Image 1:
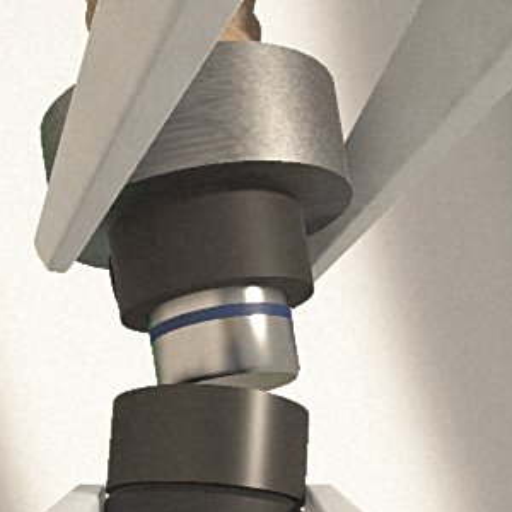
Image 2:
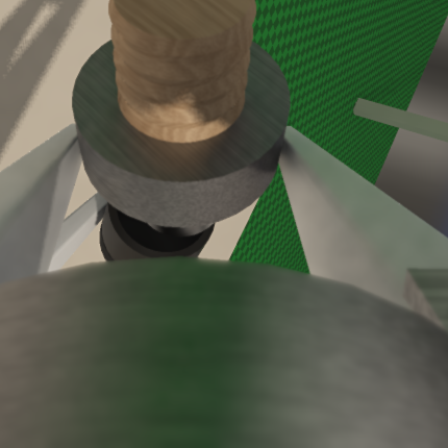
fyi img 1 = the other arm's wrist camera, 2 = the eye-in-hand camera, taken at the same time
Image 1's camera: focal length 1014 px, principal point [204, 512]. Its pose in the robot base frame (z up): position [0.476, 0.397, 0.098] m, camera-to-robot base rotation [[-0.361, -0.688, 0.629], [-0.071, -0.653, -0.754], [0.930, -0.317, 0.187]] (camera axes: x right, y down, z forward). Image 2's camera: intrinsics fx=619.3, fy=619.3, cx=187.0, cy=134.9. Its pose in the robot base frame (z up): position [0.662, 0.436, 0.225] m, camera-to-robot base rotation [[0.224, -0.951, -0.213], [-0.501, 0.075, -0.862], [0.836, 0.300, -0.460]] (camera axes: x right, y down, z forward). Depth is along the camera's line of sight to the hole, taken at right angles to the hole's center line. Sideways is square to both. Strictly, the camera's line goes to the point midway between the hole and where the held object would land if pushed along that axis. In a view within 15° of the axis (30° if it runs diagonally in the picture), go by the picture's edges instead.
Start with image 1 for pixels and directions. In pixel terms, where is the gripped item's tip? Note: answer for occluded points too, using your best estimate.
[230, 388]
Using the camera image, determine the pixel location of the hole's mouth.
[211, 410]
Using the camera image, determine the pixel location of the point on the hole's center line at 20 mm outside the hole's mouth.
[218, 299]
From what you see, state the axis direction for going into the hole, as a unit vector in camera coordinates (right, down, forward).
[-0.07, 0.99, -0.14]
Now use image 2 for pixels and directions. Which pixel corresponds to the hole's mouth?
[163, 208]
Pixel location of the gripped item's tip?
[180, 202]
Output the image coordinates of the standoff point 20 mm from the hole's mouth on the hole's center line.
[177, 176]
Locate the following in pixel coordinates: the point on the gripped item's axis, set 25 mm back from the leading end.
[180, 152]
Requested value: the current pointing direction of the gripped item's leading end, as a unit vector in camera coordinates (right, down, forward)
[-0.01, 0.63, 0.78]
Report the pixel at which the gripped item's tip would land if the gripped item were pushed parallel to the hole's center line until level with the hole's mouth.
[176, 209]
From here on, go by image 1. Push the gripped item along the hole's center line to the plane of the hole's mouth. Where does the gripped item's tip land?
[228, 416]
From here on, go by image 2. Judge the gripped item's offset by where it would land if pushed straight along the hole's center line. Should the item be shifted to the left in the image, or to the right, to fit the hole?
It should be shifted to the left.
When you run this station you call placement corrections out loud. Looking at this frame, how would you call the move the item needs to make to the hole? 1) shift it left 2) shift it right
1
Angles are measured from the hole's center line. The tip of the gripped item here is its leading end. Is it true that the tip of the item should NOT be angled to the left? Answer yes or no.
no
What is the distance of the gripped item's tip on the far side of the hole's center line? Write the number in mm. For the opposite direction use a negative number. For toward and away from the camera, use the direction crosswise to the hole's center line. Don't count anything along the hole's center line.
1.7
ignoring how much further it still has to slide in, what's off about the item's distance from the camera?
it's too far
